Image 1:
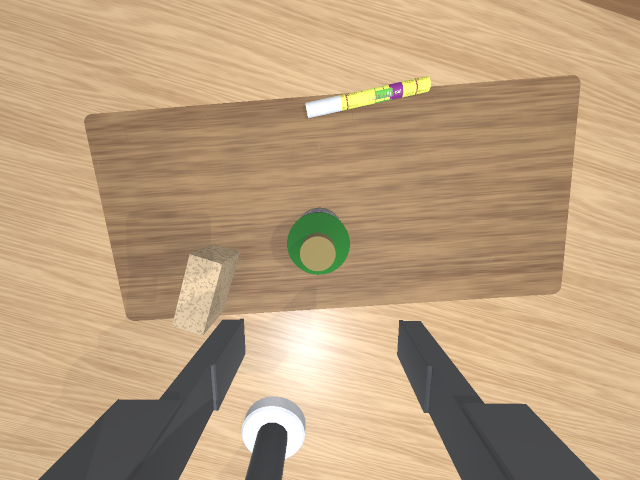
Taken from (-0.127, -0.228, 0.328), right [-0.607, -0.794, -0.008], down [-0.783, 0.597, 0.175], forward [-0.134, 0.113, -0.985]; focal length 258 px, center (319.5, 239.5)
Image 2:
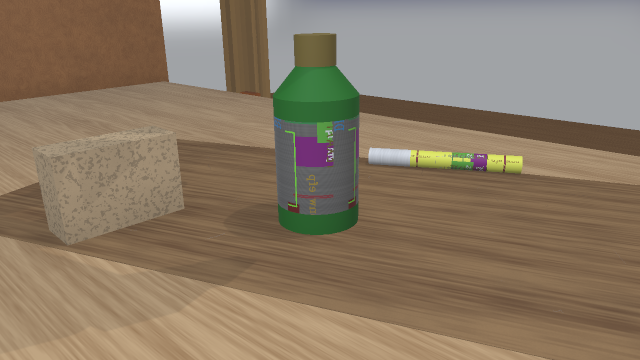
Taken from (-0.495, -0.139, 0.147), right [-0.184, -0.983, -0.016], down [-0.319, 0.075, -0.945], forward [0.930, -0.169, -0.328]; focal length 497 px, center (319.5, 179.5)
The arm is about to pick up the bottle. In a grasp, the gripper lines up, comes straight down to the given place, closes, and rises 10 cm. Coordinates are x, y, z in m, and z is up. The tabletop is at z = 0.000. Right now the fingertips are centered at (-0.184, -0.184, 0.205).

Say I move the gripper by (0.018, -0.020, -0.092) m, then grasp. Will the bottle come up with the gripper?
Yes
